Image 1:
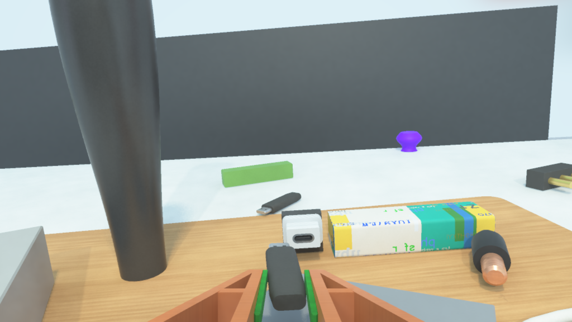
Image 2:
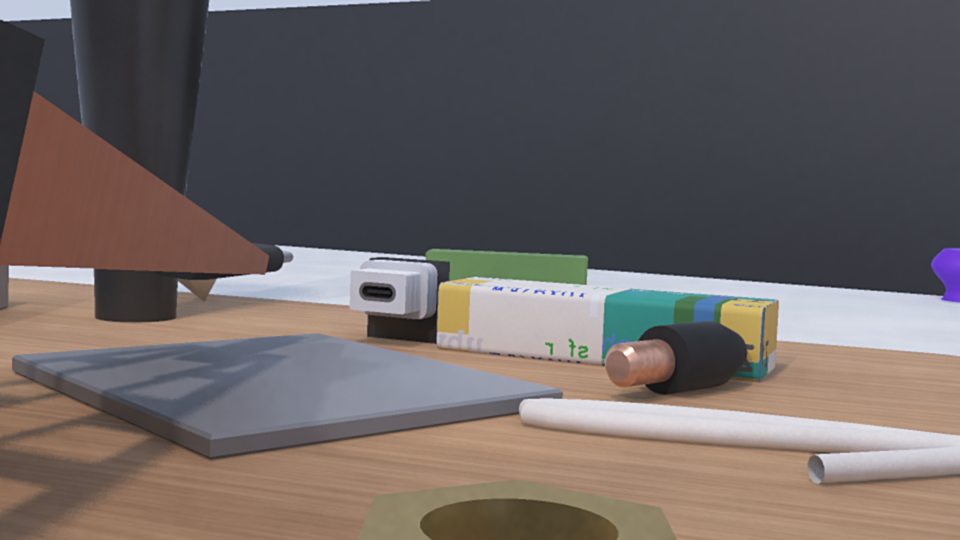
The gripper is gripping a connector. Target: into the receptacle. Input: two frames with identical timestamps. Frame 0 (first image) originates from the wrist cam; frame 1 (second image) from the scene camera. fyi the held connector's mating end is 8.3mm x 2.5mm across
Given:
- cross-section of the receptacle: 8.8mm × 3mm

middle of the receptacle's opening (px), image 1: (303, 238)
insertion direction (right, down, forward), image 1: [0.00, -0.20, 0.98]
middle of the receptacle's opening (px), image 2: (377, 292)
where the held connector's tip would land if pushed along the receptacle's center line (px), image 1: (280, 220)
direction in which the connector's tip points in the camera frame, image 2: [0.32, -0.06, 0.95]
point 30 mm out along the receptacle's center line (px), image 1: (306, 268)
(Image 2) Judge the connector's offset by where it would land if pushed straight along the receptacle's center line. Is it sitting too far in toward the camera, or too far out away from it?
Too far out away from it
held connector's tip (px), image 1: (279, 245)
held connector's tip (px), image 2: (277, 255)
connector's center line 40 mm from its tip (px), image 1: (289, 300)
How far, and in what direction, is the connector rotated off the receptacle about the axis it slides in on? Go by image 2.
3.9 degrees clockwise
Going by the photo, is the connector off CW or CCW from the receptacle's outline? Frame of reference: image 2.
It's off 3.9° CW.
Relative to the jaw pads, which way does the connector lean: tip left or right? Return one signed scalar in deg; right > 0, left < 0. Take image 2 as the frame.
-5.3
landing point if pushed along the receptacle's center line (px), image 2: (342, 250)
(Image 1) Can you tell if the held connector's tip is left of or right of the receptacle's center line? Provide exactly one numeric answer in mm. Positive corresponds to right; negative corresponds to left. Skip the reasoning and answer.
-10.7
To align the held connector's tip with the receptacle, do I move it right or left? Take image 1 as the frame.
right
